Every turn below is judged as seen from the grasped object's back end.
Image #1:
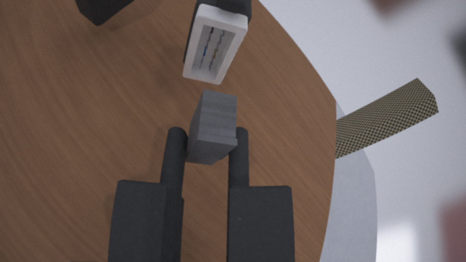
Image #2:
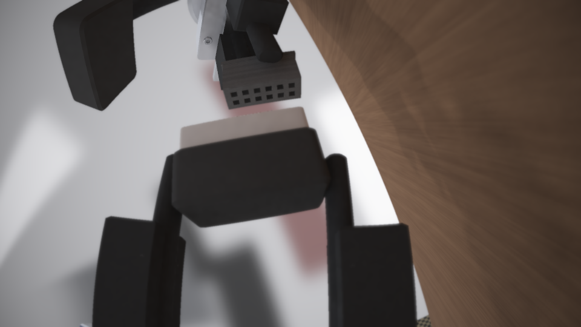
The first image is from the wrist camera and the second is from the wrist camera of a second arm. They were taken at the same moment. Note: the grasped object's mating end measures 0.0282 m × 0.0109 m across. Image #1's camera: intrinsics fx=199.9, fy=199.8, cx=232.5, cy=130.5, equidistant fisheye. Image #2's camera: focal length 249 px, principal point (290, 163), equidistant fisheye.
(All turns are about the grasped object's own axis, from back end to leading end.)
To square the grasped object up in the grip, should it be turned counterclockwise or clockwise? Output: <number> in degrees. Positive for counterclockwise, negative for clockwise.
21
